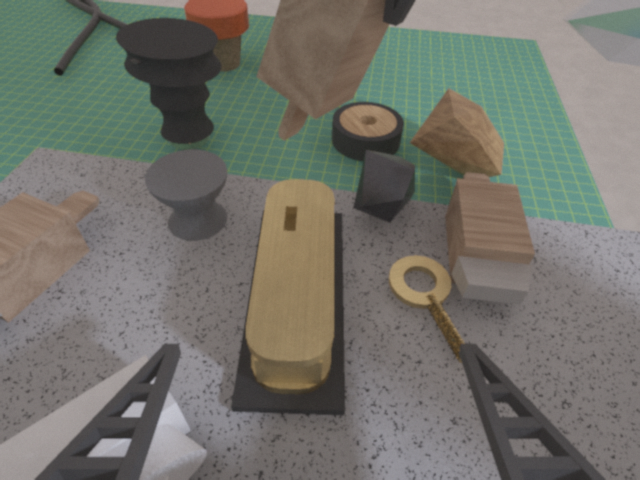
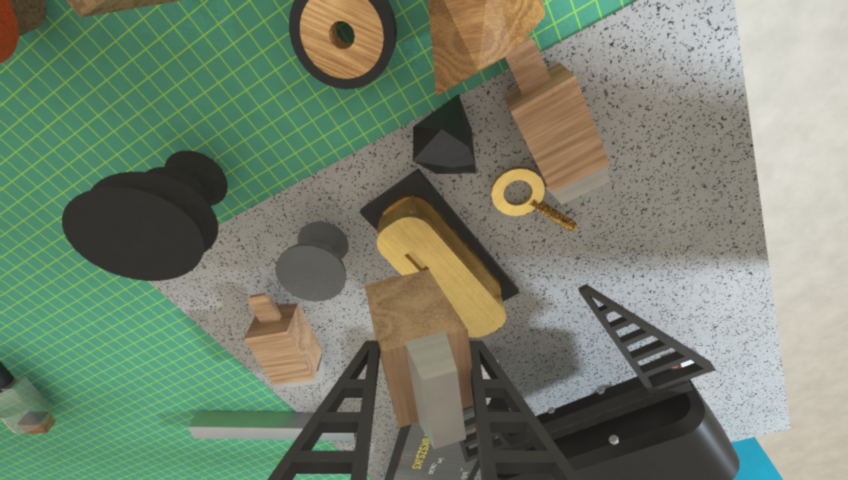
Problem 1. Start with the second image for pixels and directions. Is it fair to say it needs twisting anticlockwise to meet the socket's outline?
Yes
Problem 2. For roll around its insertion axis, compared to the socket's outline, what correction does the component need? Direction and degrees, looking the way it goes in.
Counterclockwise 31.0°
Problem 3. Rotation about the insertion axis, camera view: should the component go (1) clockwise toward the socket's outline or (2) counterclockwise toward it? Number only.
2
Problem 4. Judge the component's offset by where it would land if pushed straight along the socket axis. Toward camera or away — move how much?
9.2 mm away from the camera.
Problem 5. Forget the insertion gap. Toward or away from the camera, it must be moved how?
Away from the camera
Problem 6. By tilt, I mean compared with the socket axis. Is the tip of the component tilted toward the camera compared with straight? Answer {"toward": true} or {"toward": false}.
{"toward": false}
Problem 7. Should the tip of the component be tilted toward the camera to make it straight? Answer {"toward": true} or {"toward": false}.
{"toward": true}
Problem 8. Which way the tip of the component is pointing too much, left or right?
It points too much to the left.
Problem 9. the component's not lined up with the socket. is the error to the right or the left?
to the left
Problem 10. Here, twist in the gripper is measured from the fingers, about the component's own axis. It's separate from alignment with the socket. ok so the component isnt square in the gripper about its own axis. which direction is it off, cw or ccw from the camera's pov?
ccw
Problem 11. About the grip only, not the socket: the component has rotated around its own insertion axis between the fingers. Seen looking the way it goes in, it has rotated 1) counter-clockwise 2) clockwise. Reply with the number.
1
